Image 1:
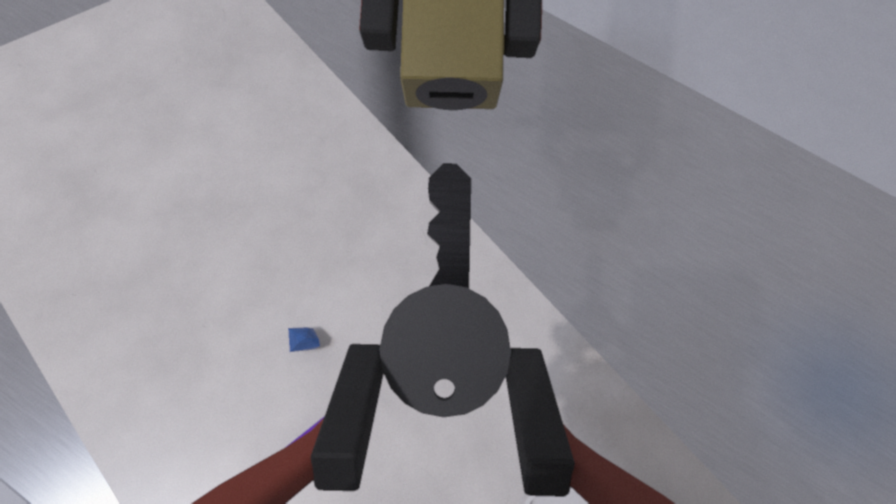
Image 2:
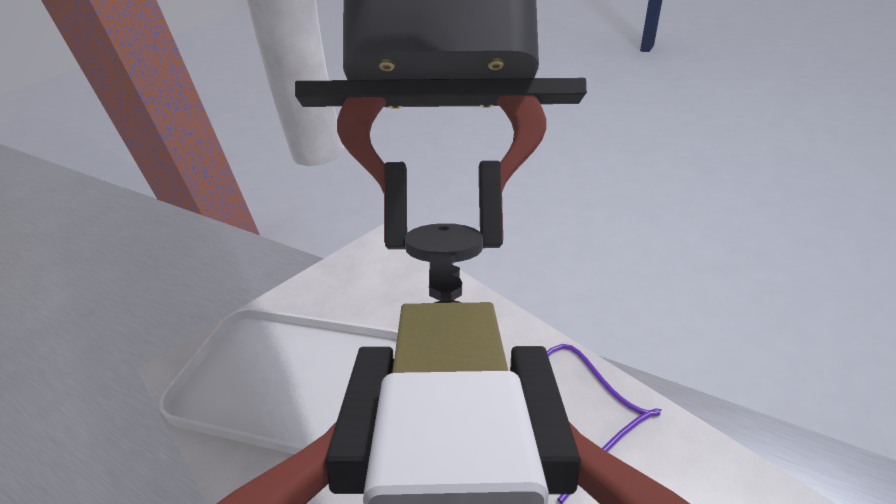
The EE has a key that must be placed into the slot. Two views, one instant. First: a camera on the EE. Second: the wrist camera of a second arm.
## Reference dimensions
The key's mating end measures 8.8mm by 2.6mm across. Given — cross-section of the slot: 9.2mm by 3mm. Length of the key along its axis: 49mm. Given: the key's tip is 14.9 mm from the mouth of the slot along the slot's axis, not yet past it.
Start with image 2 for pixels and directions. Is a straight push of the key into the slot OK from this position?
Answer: Yes. It's lined up and straight, so push it straight in.
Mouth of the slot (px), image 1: [451, 95]
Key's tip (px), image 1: [449, 165]
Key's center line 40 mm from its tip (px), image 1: [444, 365]
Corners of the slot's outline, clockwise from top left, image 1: [428, 91], [474, 92], [473, 98], [429, 97]
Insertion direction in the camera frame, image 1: [0.02, -0.99, 0.11]
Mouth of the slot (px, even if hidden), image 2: [447, 329]
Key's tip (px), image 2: [446, 296]
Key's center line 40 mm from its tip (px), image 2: [443, 238]
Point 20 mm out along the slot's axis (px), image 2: [445, 287]
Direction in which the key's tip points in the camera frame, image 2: [0.02, 0.41, -0.91]
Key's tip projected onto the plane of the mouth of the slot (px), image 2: [447, 329]
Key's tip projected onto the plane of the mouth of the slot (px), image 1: [451, 95]
